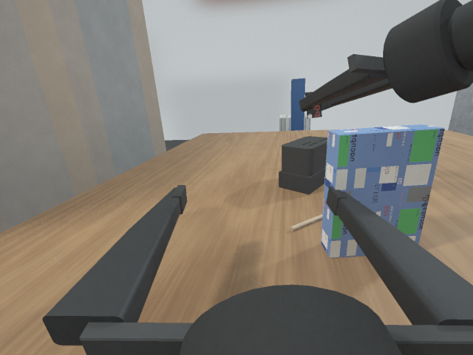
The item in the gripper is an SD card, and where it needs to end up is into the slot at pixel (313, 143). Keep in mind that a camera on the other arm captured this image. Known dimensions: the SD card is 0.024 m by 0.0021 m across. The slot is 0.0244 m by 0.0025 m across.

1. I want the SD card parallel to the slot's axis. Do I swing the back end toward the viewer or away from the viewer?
toward
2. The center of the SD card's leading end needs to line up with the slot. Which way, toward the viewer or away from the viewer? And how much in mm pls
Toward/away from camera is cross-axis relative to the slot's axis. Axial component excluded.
Can't tell exactly from this view: somewhere between 7.0 mm toward and 19.0 mm away. A closer look or another angle would help.
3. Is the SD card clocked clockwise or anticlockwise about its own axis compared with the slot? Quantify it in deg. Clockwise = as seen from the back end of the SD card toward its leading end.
19° clockwise
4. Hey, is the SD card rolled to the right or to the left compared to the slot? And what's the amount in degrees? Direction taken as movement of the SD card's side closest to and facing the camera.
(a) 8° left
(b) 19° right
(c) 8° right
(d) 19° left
d
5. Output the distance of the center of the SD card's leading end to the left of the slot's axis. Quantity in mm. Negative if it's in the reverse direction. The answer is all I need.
-0.4
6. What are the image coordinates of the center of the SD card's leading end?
[314, 117]
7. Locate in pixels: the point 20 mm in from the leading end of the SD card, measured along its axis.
[313, 101]
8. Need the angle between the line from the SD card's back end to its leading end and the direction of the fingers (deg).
81
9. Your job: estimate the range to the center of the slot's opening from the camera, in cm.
32.8 cm
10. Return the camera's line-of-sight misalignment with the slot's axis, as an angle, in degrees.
78
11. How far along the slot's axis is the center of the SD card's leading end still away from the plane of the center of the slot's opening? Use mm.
34.3 mm
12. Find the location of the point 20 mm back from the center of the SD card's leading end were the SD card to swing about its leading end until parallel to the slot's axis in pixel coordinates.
[315, 101]
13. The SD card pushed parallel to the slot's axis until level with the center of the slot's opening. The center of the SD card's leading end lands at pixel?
[313, 144]
